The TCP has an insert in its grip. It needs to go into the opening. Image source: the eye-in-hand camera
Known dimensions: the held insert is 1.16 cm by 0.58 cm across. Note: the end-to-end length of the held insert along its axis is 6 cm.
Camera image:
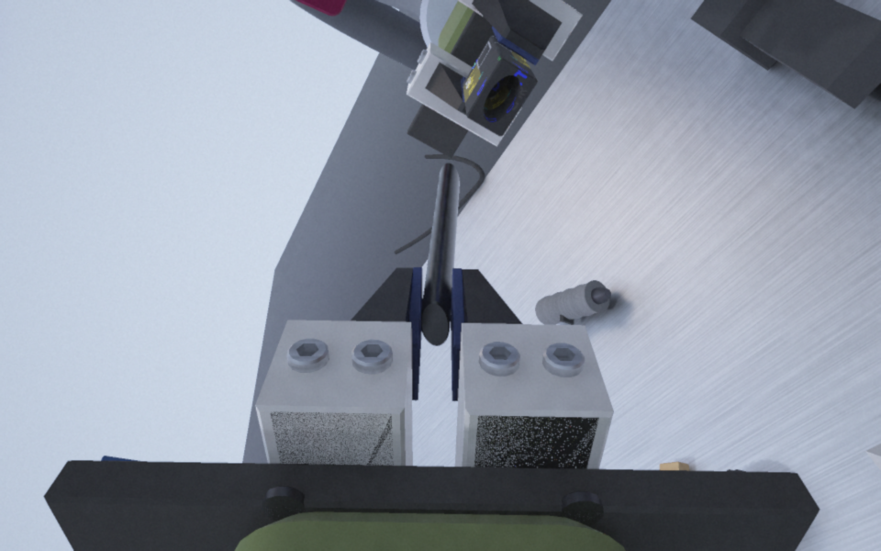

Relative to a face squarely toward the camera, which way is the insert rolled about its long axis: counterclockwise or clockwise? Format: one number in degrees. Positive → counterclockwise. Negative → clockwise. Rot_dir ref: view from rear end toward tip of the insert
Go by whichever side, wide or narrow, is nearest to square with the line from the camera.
8

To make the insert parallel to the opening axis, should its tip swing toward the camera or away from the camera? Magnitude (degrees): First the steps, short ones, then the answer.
If it were straight, the insert would be seen about 23° from end-on
It's seen about 27° from end-on
Its rear end leans 27 - 23 = 4° away from the camera, so its tip points toward the camera
Final answer: 4 degrees away

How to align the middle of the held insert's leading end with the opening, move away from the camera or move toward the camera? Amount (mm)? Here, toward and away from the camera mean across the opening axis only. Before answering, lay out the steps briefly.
Tip at (449, 181), opening at (501, 99)
Gap along the axis ≈ 0.5 mm
Pushed straight in, it lands at (449, 180)
Its miss has a component of 71.7 px away from the camera
Scale that way ≈ 3.6 px/mm
Offset = 71.7 / 3.6 = 19.9 mm
Final answer: 19.9 mm toward

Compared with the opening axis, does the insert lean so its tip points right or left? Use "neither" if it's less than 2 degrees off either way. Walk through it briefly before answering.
Tip at (449, 181)
50 mm back along its center line: (438, 292)
If it were straight, that would be at (452, 278)
The difference has a component of 16.5 px left
At about 4.84 px/mm, that's 16.5 / 4.84 = 3.4 mm
Its rear end leans asin(3.4 / 50) = 4° that way, so its tip points right
Final answer: Right

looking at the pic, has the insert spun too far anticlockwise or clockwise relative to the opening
anticlockwise

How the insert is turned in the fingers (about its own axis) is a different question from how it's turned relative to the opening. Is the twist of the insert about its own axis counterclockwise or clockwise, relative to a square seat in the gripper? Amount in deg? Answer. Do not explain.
4 degrees counterclockwise

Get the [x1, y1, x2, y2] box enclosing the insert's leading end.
[438, 162, 459, 199]

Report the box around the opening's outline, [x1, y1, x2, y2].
[483, 75, 520, 122]

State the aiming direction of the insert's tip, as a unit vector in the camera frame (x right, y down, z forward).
[0.06, -0.59, 0.80]

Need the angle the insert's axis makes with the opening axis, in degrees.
5
